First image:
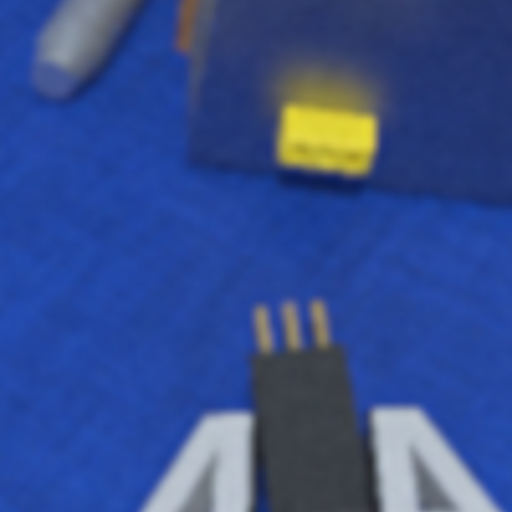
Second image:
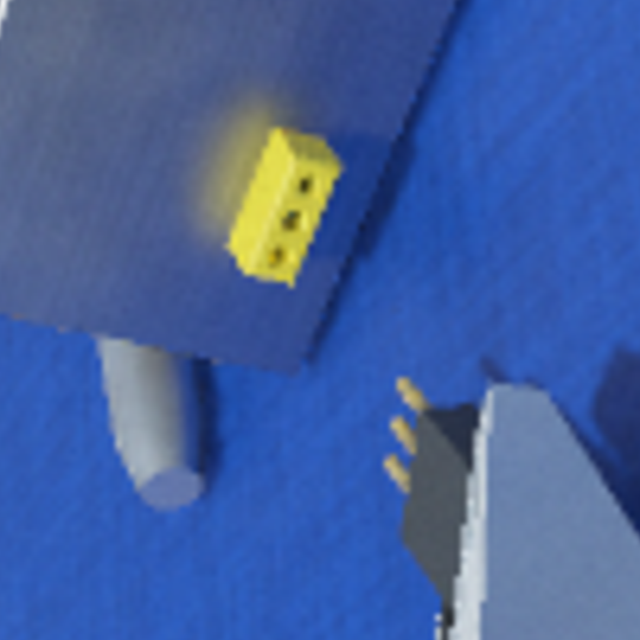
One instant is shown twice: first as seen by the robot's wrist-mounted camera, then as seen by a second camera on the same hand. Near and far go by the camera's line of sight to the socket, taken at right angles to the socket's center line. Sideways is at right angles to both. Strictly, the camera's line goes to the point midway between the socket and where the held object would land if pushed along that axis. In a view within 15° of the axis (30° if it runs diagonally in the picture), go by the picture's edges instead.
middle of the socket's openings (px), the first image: (326, 156)
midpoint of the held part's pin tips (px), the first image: (288, 308)
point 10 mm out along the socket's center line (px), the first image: (328, 208)
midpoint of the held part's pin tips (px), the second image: (398, 424)
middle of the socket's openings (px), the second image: (294, 222)
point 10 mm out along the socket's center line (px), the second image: (328, 276)
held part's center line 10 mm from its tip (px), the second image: (441, 478)
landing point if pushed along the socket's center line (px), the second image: (309, 278)
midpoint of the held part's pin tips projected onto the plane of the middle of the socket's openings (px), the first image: (285, 170)

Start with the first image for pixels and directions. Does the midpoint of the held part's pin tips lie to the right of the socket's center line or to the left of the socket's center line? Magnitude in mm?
5.5 mm left

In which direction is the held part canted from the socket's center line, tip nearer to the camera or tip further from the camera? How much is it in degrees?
0.2 degrees further

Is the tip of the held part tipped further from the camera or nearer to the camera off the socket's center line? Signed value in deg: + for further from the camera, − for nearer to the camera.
0.2

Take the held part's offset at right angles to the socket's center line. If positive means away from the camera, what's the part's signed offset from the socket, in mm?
+2.3 mm

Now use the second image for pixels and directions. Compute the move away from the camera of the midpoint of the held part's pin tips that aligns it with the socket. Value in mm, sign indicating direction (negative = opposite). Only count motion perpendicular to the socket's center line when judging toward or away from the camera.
-5.7

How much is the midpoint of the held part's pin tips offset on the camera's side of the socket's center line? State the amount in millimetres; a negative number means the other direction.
-5.7
